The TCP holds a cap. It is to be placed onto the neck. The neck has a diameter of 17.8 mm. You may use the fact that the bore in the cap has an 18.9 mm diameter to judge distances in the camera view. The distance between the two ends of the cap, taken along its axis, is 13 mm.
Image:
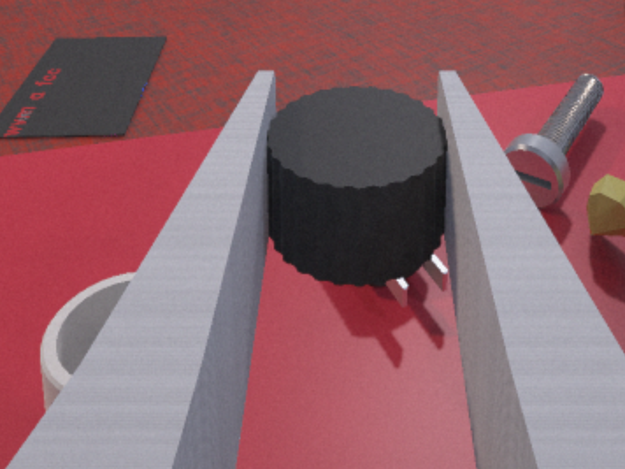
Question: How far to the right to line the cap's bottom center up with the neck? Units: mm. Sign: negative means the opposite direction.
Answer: -27.6
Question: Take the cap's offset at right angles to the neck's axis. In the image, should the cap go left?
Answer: Yes
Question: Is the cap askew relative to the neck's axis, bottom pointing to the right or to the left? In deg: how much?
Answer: 0°
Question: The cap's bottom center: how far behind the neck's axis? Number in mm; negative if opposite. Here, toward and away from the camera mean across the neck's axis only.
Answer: 11.3
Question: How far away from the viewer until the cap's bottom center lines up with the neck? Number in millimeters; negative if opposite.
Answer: -11.3
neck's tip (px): (125, 328)
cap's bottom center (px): (356, 221)
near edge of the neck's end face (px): (114, 397)
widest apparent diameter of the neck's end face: 174 px
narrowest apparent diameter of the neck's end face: 119 px
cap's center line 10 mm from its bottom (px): (356, 151)
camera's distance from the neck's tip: 10.7 cm
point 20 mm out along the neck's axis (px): (114, 167)
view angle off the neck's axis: 48°
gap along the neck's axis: 1.8 mm
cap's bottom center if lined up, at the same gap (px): (124, 313)
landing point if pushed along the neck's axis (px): (356, 233)
